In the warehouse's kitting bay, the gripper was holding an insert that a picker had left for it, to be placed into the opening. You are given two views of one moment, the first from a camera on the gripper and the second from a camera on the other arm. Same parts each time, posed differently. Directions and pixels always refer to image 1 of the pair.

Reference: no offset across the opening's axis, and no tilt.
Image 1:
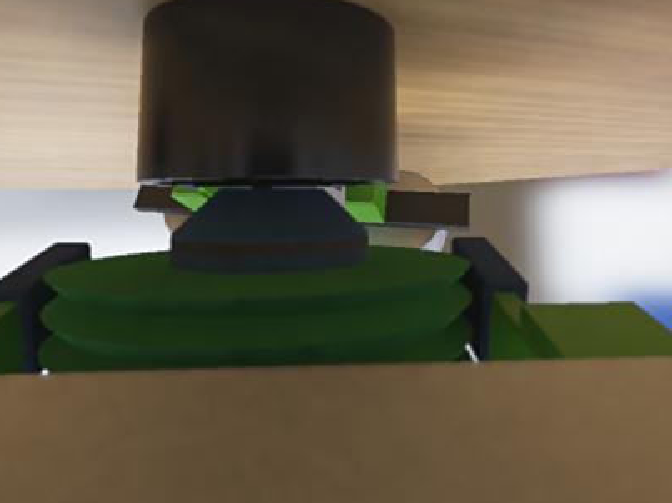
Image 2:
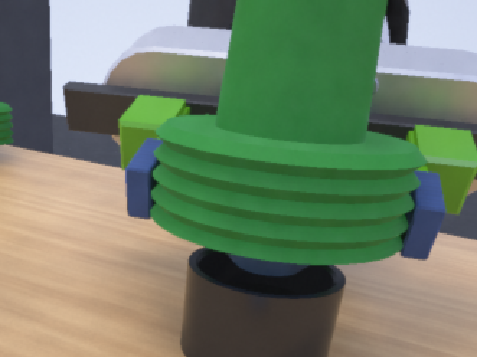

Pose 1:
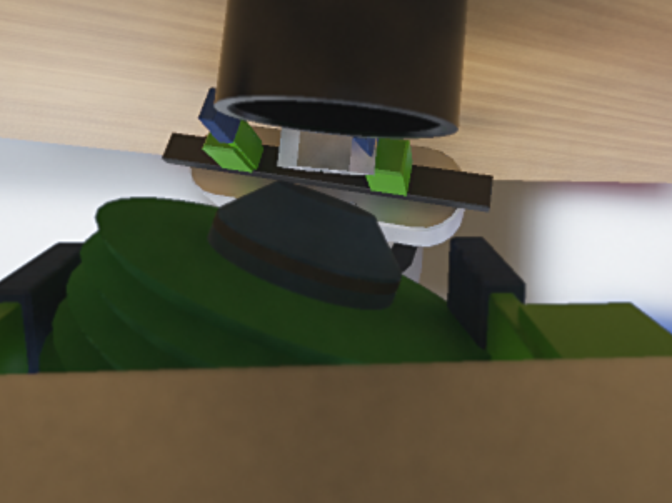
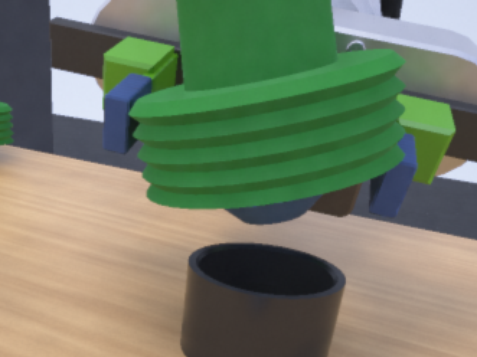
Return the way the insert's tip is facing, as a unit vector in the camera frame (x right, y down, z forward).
[0.35, -0.94, 0.04]
